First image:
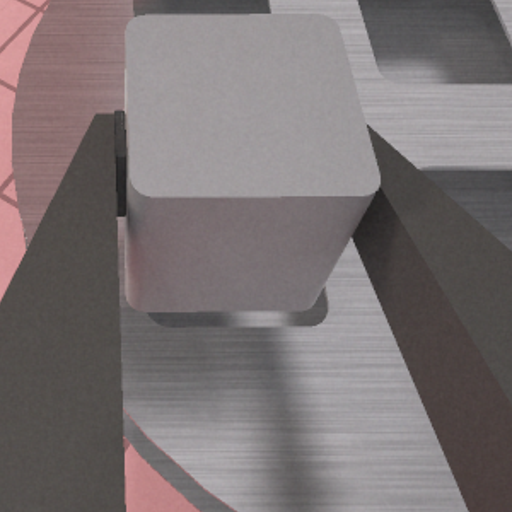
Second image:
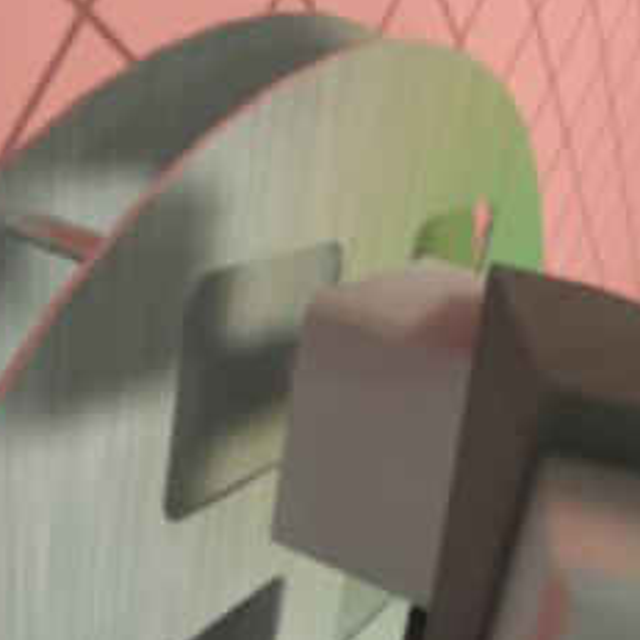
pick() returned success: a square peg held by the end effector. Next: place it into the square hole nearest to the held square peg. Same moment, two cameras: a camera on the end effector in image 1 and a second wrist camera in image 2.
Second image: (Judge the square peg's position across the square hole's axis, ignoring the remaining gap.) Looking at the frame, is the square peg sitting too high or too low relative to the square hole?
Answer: Too high
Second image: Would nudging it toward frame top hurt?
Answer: Yes
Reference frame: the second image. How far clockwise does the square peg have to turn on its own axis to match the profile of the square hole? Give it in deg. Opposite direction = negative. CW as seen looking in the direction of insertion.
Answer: 0
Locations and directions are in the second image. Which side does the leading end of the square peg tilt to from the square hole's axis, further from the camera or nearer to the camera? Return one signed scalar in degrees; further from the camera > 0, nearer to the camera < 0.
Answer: 0
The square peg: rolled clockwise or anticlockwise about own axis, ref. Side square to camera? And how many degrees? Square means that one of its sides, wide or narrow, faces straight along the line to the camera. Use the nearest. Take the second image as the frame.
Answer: 26 deg anticlockwise
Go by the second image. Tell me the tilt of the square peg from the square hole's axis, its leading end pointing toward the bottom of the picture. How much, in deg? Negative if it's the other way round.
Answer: 1
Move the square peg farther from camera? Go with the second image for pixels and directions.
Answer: Yes
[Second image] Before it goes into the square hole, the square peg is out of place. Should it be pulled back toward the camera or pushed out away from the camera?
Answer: Pushed out
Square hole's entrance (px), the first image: (229, 241)
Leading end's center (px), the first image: (213, 225)
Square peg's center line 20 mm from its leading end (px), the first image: (223, 179)
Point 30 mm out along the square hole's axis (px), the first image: (247, 181)
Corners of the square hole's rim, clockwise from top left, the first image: (139, 167), (302, 166), (333, 327), (145, 327)
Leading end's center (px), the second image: (356, 392)
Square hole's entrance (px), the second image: (259, 376)
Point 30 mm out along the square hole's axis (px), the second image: (406, 435)
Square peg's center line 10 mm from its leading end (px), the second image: (410, 413)
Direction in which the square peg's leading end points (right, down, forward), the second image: [-0.90, -0.33, 0.28]
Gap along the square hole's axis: 22.9 mm
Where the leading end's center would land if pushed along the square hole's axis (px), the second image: (239, 346)
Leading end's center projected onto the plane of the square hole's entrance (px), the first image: (202, 267)
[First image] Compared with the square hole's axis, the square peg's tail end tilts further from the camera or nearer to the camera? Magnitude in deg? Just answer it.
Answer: 0 deg
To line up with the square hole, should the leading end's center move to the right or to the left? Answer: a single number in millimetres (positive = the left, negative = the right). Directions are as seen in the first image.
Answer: -4.7
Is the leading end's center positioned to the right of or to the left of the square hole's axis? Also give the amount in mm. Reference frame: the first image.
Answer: 4.7 mm left
